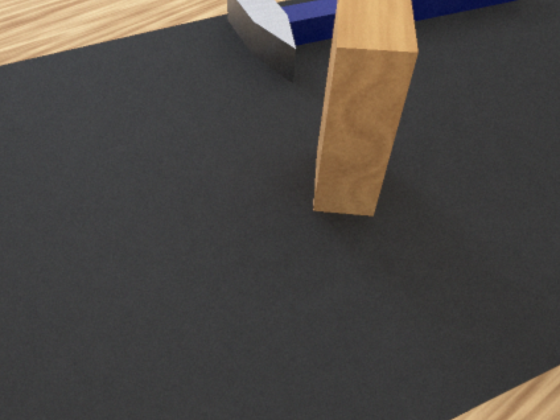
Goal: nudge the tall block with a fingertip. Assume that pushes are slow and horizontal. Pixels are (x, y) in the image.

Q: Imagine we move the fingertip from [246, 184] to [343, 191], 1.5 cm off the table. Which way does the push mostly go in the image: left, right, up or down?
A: right

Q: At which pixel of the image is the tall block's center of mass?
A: [357, 112]

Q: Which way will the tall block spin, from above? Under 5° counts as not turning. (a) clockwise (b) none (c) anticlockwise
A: c
